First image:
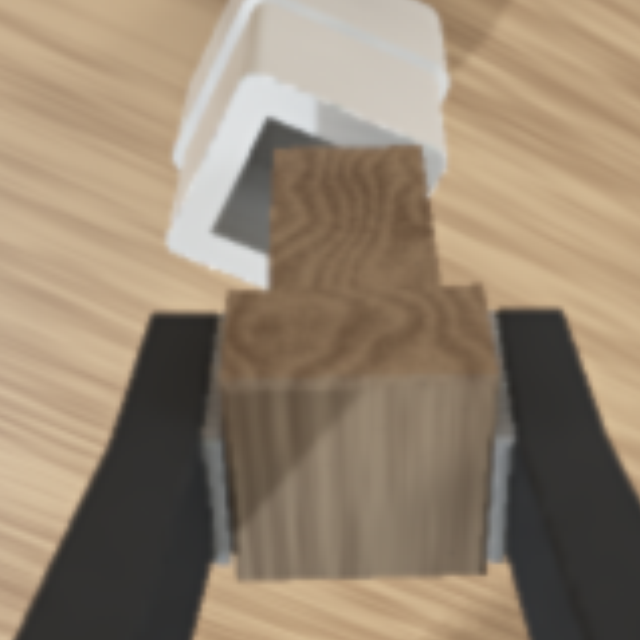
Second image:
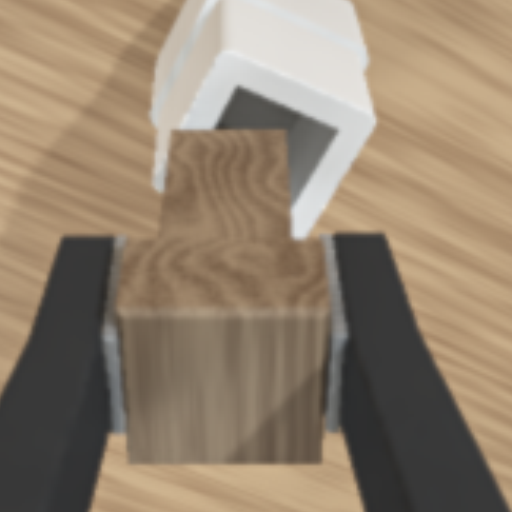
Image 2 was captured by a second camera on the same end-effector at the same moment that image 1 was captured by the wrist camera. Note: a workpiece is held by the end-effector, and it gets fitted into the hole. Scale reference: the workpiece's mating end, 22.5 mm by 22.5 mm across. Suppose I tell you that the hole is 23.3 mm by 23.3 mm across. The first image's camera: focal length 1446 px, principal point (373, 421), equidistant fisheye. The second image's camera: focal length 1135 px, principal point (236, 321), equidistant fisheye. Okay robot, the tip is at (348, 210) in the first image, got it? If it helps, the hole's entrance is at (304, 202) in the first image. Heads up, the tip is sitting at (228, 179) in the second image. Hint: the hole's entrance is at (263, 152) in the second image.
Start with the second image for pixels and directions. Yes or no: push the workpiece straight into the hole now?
No. Turn the workpiece 26.1 deg clockwise, as seen from its back end. Shift the workpiece 7.2 mm right and 1.9 mm towards the camera. Then push it straight in.
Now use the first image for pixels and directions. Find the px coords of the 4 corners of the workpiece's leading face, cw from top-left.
(273, 148), (421, 145), (419, 270), (279, 273)
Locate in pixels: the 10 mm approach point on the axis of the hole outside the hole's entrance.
(302, 233)
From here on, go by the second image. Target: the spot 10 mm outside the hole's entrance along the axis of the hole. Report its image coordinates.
(264, 177)
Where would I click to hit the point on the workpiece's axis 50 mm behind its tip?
(225, 329)
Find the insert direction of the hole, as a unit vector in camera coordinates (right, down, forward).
[-0.02, -0.61, 0.80]
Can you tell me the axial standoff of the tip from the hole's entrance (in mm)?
6.9 mm
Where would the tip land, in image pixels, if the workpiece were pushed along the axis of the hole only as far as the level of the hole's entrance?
(228, 162)
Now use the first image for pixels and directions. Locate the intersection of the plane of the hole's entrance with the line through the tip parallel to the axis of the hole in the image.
(348, 190)
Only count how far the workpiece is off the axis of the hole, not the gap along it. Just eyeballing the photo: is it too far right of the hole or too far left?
It's too far right.
